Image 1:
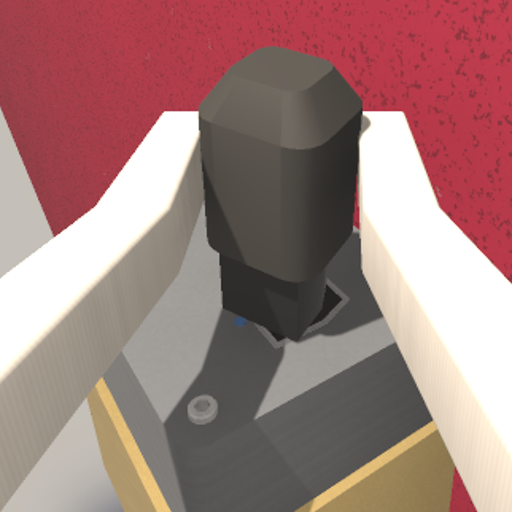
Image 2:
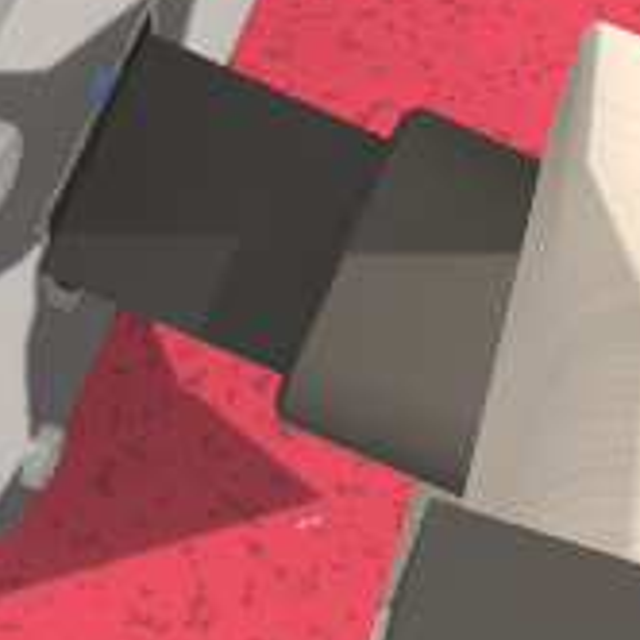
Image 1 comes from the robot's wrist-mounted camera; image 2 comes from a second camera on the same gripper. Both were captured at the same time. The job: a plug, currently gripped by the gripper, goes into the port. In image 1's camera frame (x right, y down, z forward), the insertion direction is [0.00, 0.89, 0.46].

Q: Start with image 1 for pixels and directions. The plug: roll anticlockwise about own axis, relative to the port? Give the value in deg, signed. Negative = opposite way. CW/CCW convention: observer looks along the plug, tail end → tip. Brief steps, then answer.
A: Across its tip, its midline runs from [245, 283] to [317, 315]
Matched to the port, that would run from [260, 273] to [303, 326]
So it's rolled about 27° anticlockwise
Final answer: 27

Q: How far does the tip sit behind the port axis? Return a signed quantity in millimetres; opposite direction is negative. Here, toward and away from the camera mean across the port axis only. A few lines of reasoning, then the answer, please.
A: Image 1: tip at [281, 299], port at [291, 298]
Image 2: tip at [121, 160], port at [104, 169]
Let g be the gap along the axis, d the offset away from image 1's camera, and s the offset to the right in image 1
s ≈ -1.8 mm
In image 1 it looks 0.1 mm out along the axis: 0.76 g + 0.65 d + 0.01 s = 0.1
In image 2 it looks 0.7 mm out along the axis: 0.98 g + 0.16 d + 0.11 s = 0.7
Solving: g = 1.1 mm, d = -1.1 mm
Final answer: -1.1

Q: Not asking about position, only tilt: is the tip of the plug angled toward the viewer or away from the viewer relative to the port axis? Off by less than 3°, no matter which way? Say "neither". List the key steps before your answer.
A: If it were straight, the plug would be seen about 49° from end-on
It's seen about 44° from end-on
Its tail end leans 49 - 44 = 5° toward the viewer, so its tip points away from the viewer
Final answer: away
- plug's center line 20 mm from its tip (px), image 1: [281, 209]
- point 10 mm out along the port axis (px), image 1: [289, 253]
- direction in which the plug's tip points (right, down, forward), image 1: [-0.05, 0.84, 0.54]
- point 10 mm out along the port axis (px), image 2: [263, 223]
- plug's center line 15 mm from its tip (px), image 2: [353, 261]
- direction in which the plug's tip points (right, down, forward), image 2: [-0.91, -0.40, -0.11]
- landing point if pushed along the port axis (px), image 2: [102, 154]
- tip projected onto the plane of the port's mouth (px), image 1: [281, 304]

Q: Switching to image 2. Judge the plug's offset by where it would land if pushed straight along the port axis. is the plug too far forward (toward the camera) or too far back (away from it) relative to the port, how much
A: too far forward, 2.0 mm

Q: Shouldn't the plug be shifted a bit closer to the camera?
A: No

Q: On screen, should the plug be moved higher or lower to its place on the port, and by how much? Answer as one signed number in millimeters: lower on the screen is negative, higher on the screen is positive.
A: -0.9 mm
